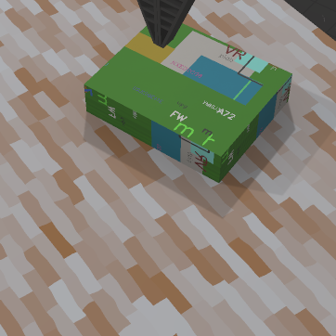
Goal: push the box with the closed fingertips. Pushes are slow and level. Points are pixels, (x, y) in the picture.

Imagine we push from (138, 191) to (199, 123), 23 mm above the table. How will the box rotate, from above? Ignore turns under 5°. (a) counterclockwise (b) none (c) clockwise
a
